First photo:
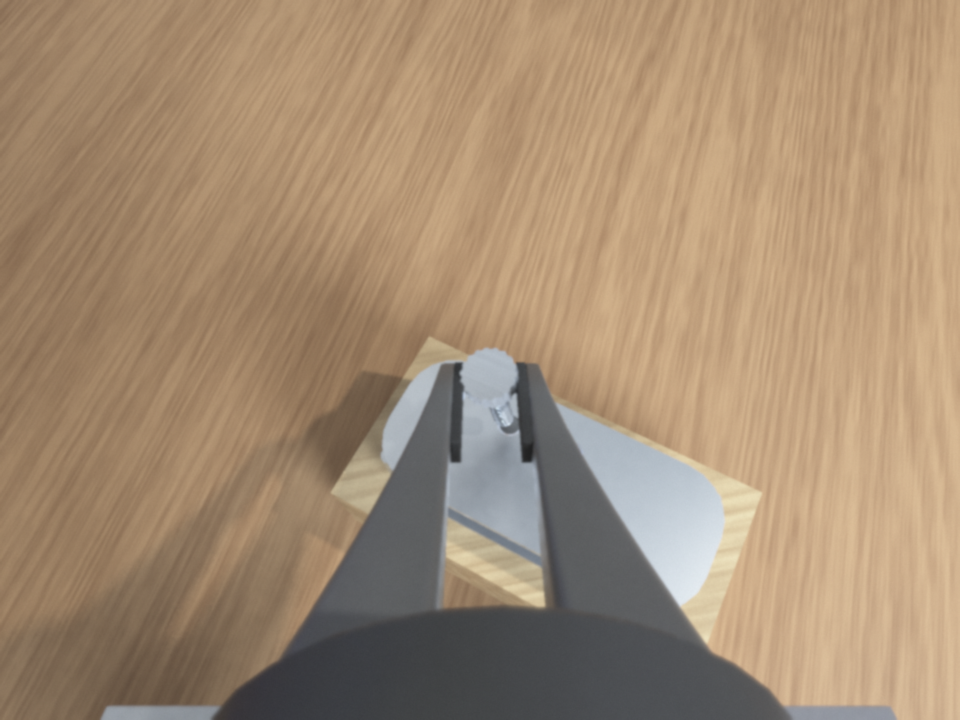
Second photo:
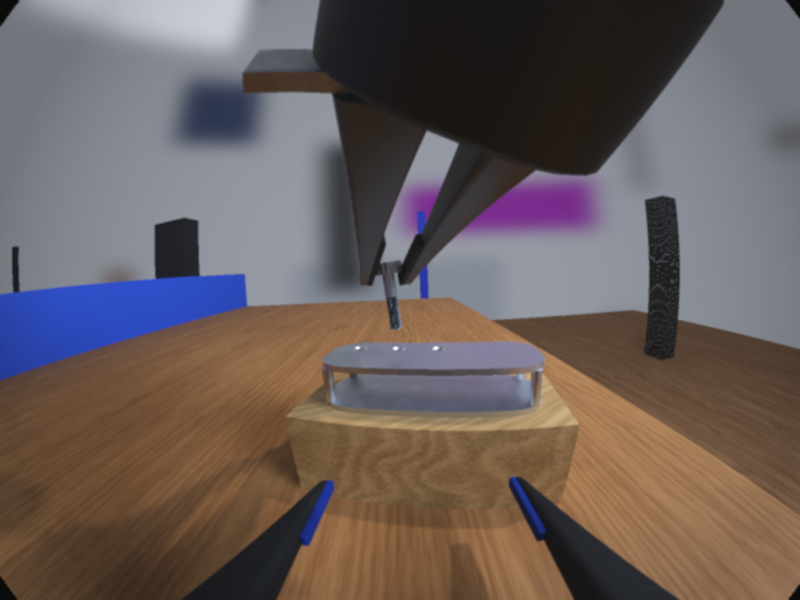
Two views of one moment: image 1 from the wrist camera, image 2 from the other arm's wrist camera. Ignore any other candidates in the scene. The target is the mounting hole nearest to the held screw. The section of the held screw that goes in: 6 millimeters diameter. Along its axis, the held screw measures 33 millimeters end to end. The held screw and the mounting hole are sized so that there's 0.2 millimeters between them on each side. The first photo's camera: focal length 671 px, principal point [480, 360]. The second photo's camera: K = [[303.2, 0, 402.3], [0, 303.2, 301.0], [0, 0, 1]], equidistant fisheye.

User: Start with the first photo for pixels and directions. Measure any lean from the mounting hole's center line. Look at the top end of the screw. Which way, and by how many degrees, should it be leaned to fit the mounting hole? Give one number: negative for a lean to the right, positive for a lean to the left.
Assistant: -6°
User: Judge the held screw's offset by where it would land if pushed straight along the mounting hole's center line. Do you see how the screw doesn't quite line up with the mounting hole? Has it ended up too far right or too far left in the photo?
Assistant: It's ended up too far left.
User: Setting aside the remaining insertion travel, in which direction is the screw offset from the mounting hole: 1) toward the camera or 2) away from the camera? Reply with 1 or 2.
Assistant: 1
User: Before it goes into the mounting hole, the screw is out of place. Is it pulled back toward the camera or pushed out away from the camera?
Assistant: Pulled back
